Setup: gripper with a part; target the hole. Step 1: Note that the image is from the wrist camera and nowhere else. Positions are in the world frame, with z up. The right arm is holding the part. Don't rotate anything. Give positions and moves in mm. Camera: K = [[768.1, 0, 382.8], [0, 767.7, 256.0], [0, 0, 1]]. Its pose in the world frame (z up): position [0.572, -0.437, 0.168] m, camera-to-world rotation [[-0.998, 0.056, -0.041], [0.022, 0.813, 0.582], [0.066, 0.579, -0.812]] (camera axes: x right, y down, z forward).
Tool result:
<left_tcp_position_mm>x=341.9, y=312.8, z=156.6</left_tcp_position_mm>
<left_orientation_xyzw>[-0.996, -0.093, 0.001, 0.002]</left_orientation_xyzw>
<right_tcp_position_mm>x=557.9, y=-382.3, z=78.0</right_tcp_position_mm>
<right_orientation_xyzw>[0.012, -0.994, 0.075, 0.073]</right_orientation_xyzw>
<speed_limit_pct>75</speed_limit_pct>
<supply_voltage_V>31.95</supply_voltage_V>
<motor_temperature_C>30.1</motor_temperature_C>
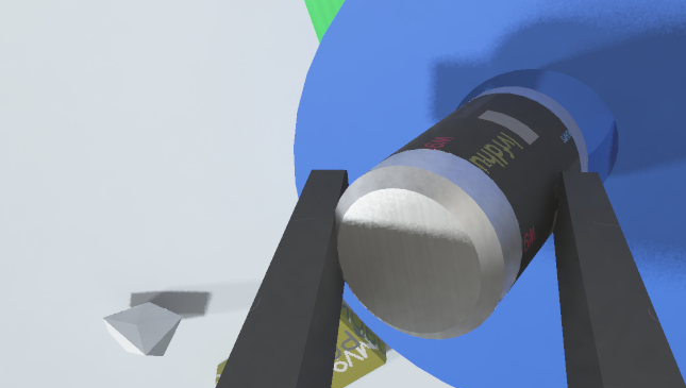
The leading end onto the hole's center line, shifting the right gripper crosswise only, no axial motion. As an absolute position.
x=556.2, y=-377.8, z=78.1
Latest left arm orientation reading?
[-0.996, -0.093, 0.001, 0.002]
